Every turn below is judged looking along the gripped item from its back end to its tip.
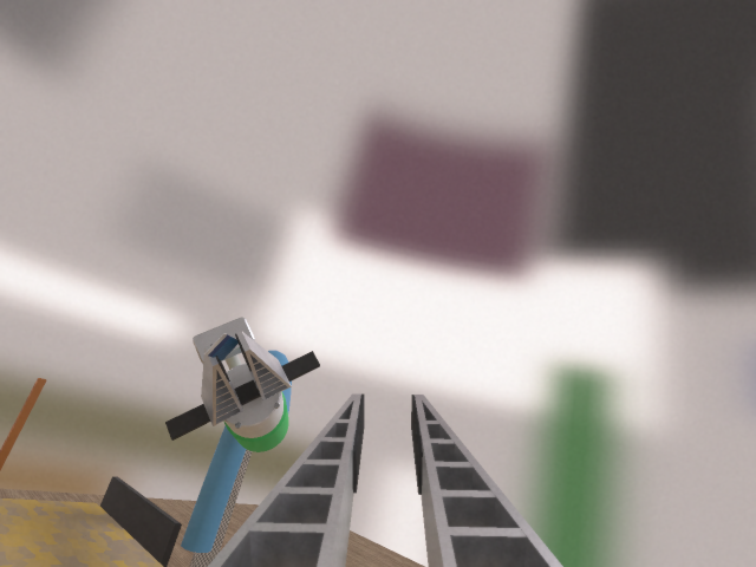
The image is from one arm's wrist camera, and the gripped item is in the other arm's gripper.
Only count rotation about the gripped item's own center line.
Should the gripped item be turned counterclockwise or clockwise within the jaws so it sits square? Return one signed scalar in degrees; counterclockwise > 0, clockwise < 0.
20

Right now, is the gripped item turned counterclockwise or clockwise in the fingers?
Clockwise
